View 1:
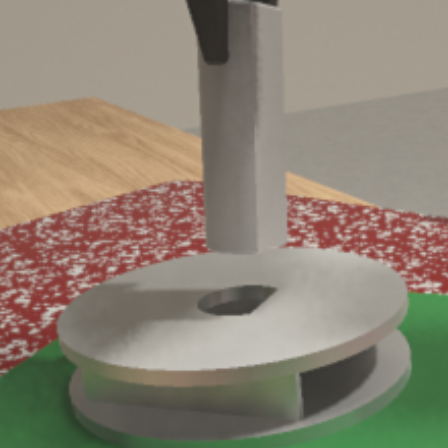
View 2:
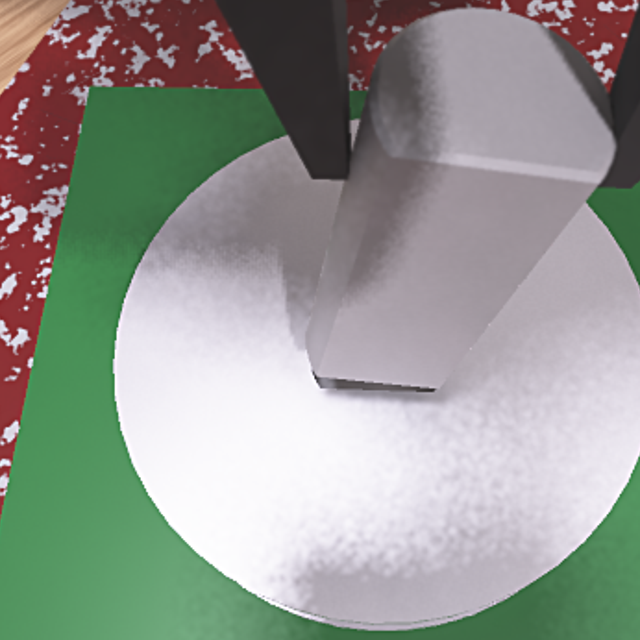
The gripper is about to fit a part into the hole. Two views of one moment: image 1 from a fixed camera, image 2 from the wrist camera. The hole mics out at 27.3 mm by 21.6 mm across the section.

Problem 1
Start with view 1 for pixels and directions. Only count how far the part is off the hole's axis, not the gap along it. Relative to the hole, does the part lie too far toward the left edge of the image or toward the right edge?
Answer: It lies too far toward the right edge.
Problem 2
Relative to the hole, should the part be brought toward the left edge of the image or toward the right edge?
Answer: It should be brought toward the left edge.
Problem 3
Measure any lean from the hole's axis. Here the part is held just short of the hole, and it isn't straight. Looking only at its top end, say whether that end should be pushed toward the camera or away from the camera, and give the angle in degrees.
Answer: Toward the camera, 9°
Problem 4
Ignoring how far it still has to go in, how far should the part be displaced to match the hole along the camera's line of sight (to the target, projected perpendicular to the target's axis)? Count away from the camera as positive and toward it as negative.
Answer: +2 mm
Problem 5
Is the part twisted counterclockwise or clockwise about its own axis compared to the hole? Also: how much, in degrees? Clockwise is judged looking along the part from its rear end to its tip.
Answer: 0°
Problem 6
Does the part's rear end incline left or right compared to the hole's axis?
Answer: Right
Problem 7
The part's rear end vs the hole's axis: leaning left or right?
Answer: Right
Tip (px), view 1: (250, 248)
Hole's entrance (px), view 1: (241, 299)
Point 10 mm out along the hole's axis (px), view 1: (237, 269)
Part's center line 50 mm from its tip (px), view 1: (244, 75)
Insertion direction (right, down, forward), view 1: [0.07, 0.92, 0.39]
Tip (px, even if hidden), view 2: (379, 344)
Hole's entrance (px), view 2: (377, 352)
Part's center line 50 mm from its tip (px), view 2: (450, 199)
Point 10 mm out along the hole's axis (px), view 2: (377, 333)
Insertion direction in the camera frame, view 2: [0.04, 0.39, 0.92]
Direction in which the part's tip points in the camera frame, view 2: [-0.14, 0.38, 0.92]
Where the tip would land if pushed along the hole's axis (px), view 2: (379, 375)
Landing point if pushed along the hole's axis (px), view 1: (256, 300)
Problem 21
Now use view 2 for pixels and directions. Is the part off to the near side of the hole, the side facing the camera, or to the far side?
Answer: near
